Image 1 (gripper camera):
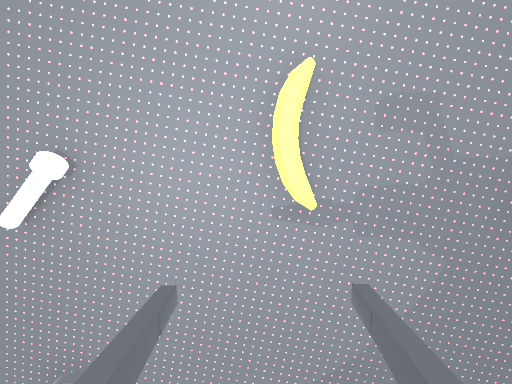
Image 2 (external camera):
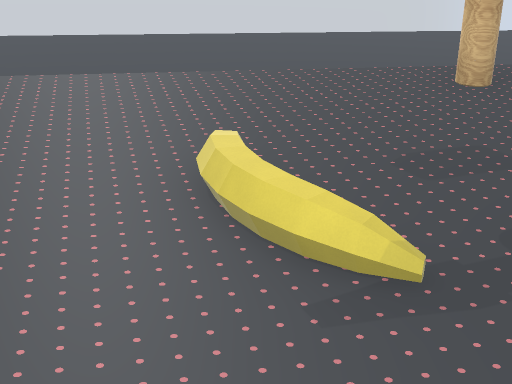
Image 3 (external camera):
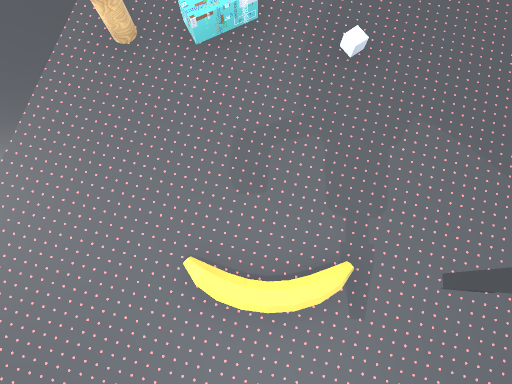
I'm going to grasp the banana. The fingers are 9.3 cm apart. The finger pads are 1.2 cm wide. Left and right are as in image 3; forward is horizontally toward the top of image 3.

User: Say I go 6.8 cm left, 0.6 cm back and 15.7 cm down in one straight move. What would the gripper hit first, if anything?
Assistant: The banana
